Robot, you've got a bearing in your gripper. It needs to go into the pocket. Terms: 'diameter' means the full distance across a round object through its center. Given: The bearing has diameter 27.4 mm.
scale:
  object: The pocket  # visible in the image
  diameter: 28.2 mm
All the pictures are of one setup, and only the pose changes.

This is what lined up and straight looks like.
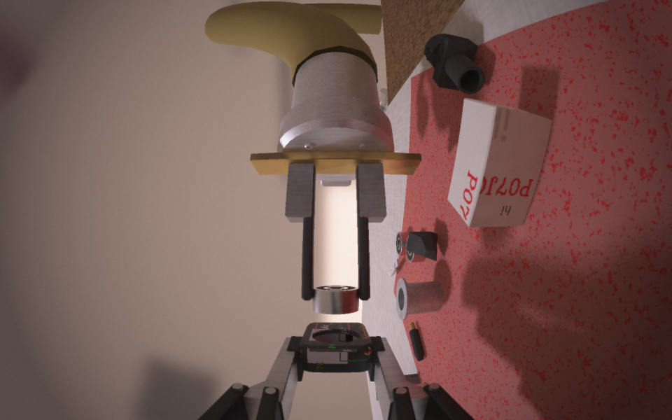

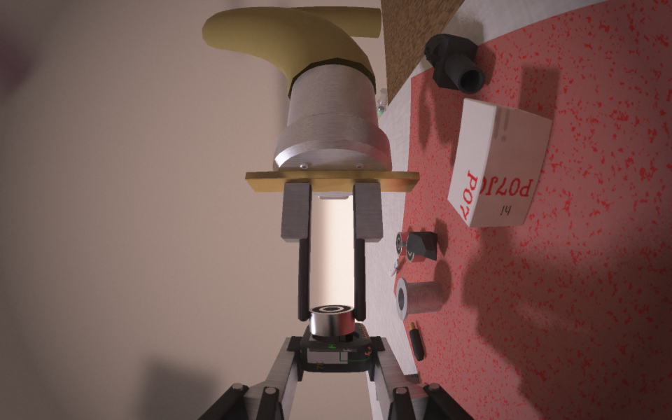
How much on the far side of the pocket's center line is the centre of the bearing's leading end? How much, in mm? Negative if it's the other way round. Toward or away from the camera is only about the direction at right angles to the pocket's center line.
1
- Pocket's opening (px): [335, 335]
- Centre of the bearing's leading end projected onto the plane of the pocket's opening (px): [332, 335]

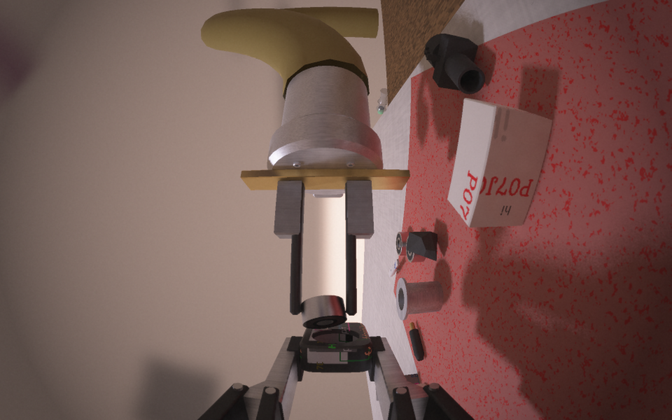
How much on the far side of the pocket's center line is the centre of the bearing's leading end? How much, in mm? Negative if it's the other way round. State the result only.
3
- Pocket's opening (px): [335, 335]
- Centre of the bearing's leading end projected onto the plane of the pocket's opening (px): [325, 334]

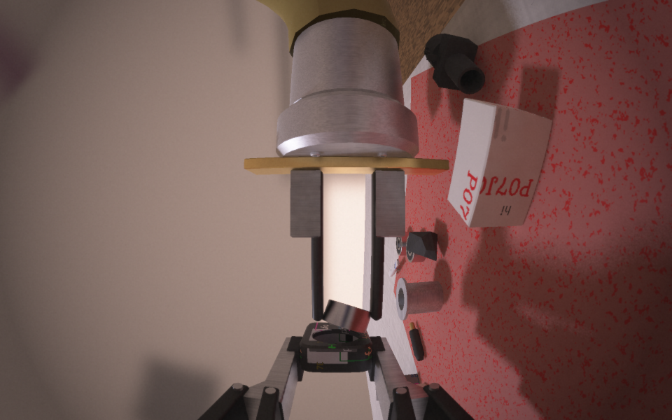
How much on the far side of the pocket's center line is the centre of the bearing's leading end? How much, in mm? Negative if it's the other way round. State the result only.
0
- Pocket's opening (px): [335, 335]
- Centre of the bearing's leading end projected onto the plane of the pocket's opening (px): [343, 335]

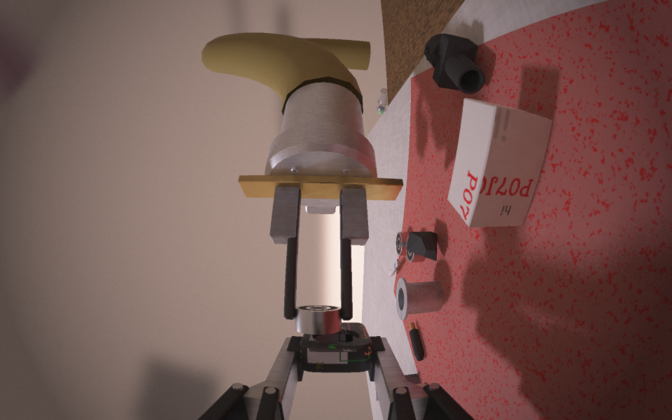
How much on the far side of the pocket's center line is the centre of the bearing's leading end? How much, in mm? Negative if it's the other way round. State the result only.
-2
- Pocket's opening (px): [335, 335]
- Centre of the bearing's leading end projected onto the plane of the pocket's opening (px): [318, 336]

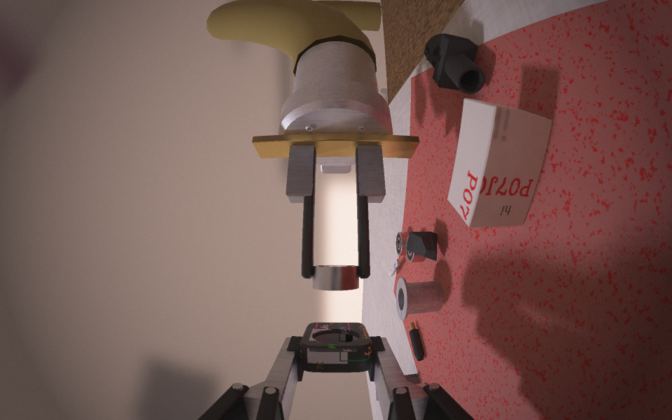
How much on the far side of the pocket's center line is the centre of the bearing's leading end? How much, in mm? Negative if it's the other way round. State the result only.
0
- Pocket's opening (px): [335, 335]
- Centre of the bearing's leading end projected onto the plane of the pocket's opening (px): [335, 335]

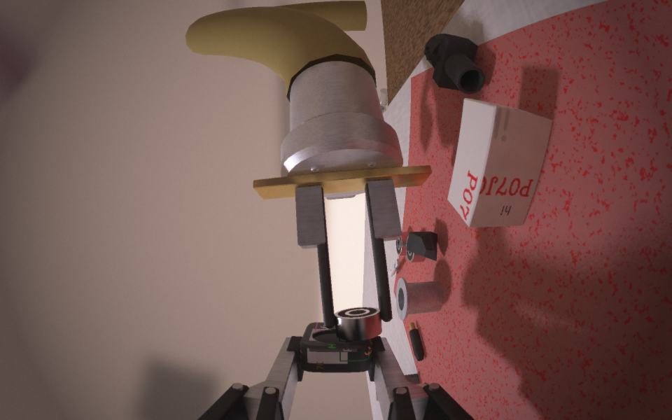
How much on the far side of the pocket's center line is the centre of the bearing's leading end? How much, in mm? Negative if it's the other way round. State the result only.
-1
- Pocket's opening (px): [335, 335]
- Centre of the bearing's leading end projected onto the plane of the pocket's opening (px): [359, 335]

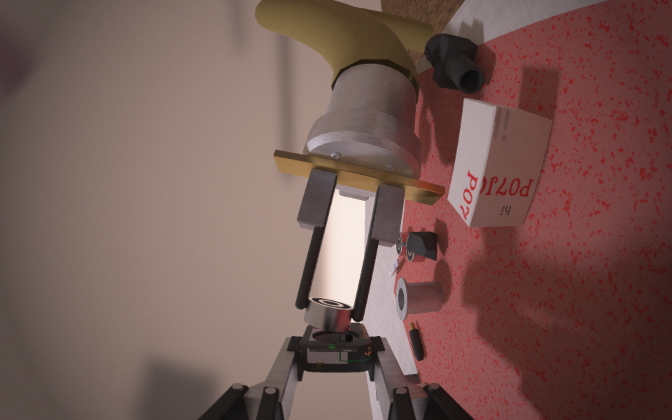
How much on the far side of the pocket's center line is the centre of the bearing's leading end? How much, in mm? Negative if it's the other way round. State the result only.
-3
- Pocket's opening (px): [335, 335]
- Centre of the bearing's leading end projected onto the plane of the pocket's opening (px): [326, 336]
